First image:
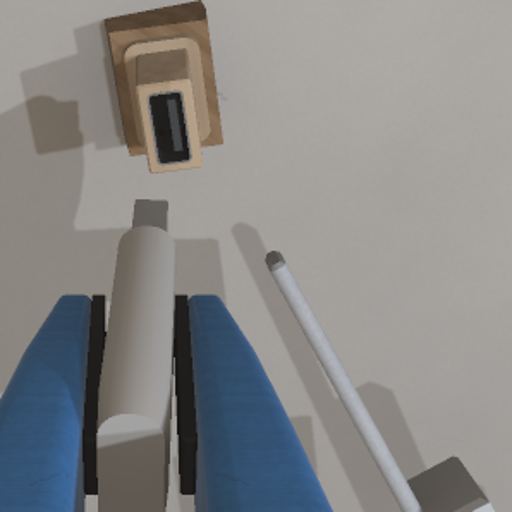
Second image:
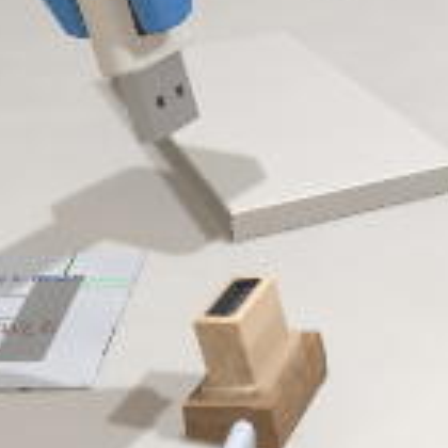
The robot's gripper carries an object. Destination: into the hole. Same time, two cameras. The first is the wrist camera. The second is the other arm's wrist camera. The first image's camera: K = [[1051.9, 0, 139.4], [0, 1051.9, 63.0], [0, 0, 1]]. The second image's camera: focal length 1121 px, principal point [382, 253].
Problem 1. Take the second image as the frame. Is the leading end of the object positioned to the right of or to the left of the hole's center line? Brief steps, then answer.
Tip at [169, 130], hole at [233, 296]
Gap along the axis ≈ 31.7 mm
Pushed straight in, it lands at [217, 296]
Its miss has a component of 15.7 px left
Scale that way ≈ 5.71 px/mm
Offset = 15.7 / 5.71 = 2.7 mm
=> Left

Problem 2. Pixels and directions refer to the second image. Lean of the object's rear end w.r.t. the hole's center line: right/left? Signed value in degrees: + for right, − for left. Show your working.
Tip at [169, 130]
10 mm back along its center line: [151, 72]
If it were straight, that would be at [153, 72]
The difference has a component of 1.5 px left
At about 6.26 px/mm, that's 1.5 / 6.26 = 0.2 mm
Its rear end leans asin(0.2 / 10) = 1° that way, so its tip points right
=> -1

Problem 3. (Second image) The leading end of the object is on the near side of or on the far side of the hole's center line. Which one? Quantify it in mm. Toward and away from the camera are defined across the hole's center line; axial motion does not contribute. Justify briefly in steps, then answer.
The second image: tip at [169, 130], hole at [233, 296]
The first image: tip at [151, 236], hole at [169, 128]
Let g be the gap along the axis, d the offset away from the second image's camera, and s the offset to the right in the second image
s ≈ -2.8 mm
In the second image it looks 29.4 mm out along the axis: 0.9 g + 0.43 d = 29.4
In the first image it looks 14.8 mm out along the axis: 0.46 g - 0.71 d - 0.53 s = 14.8
Solving: g = 31.8 mm, d = 1.8 mm
=> Far side, 1.8 mm

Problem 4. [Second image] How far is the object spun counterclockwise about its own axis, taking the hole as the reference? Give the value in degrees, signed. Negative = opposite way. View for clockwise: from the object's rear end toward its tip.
-8
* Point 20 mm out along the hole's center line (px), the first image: [173, 191]
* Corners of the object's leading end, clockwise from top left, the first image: [134, 198], [168, 199], [167, 274], [135, 273]
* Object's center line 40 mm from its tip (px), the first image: [133, 445]
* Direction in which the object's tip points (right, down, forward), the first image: [0.05, -0.38, 0.92]
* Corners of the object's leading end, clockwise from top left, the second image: [137, 144], [180, 118], [201, 116], [158, 142]
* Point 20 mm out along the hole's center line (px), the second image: [205, 193]
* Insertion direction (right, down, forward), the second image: [0.19, 0.89, 0.43]
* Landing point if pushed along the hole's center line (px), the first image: [149, 130]

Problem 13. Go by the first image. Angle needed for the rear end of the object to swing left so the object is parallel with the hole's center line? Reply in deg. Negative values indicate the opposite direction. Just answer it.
-3
